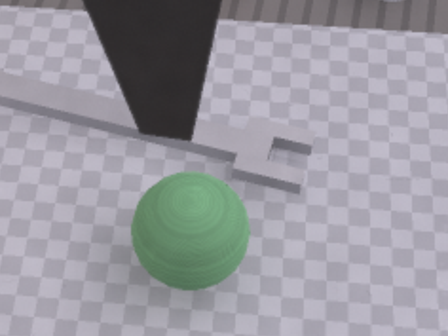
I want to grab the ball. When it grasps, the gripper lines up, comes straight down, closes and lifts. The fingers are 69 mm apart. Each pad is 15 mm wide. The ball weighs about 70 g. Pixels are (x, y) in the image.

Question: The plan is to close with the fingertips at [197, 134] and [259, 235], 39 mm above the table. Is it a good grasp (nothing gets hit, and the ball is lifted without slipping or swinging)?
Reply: No
